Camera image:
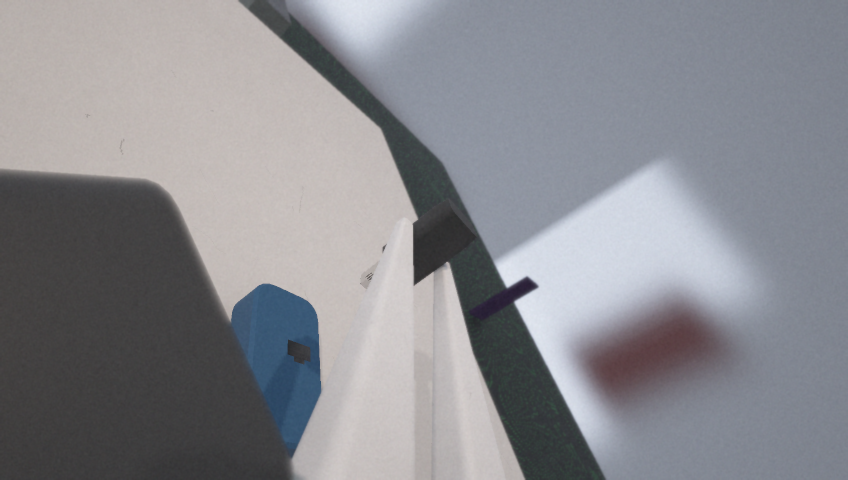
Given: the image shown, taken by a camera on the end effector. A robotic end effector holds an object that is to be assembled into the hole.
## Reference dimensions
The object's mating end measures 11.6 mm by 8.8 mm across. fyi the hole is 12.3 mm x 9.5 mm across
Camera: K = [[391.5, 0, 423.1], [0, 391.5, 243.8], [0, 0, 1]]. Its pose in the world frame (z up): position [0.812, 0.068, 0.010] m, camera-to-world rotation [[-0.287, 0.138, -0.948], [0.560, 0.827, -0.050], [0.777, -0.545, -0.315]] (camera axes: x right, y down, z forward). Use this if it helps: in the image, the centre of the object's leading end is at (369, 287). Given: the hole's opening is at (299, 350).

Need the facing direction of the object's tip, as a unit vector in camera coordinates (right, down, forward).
[-0.77, 0.58, 0.27]
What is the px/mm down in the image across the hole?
2.3
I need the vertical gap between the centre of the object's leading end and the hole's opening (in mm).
41.5 mm
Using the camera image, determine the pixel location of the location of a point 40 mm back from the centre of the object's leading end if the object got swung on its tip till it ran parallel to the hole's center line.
(445, 235)
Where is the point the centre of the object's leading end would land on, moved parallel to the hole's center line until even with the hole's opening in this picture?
(302, 334)
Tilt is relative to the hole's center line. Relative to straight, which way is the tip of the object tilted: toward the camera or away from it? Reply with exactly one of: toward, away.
toward
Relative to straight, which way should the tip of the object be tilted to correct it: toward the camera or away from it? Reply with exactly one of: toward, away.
away
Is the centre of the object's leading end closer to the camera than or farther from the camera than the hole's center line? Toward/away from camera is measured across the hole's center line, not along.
Farther
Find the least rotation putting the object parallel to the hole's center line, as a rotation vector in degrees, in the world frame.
[-2, 3, 0]
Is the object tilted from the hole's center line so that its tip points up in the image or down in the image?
Down
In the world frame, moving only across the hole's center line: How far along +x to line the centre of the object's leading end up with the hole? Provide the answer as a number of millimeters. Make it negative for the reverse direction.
7.6
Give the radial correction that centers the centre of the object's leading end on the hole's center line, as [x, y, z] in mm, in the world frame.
[7.6, 5.3, 0.0]
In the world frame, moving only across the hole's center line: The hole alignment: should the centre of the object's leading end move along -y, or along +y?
+y
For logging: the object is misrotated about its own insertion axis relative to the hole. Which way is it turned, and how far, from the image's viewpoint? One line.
clockwise 17 degrees
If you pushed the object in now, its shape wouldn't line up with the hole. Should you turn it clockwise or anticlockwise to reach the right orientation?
Turn it anticlockwise.
